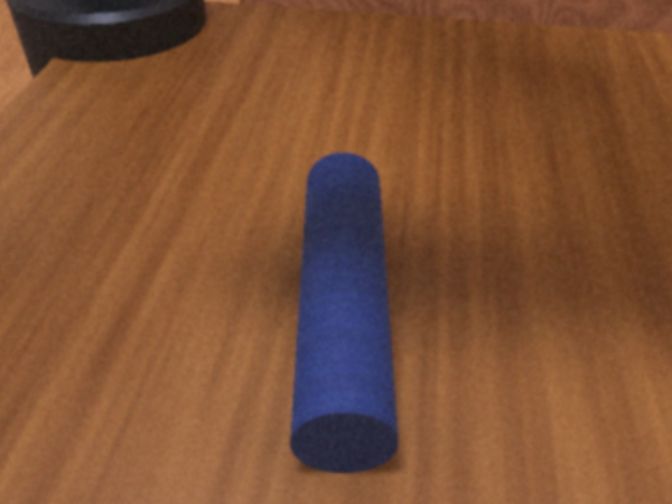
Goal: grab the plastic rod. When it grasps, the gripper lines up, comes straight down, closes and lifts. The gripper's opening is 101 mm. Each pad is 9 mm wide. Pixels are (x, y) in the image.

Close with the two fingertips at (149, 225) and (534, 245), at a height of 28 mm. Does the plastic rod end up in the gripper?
No
